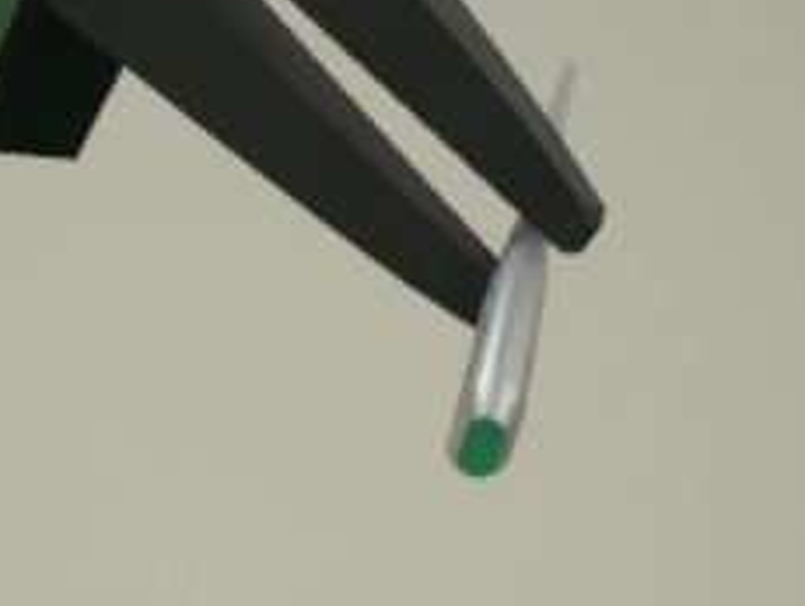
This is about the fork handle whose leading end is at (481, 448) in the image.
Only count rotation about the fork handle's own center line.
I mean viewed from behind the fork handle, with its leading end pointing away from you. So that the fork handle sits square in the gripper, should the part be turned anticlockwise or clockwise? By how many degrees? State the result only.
anticlockwise, 18 degrees

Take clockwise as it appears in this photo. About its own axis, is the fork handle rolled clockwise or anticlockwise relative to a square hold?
anticlockwise
